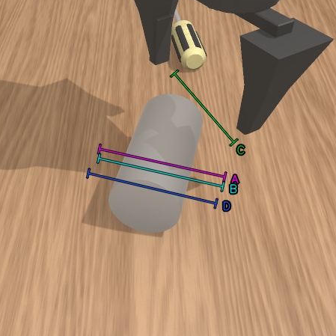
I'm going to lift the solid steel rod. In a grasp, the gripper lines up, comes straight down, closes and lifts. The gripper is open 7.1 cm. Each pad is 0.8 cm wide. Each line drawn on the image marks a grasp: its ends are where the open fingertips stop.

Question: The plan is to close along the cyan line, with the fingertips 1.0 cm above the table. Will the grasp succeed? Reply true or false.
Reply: true
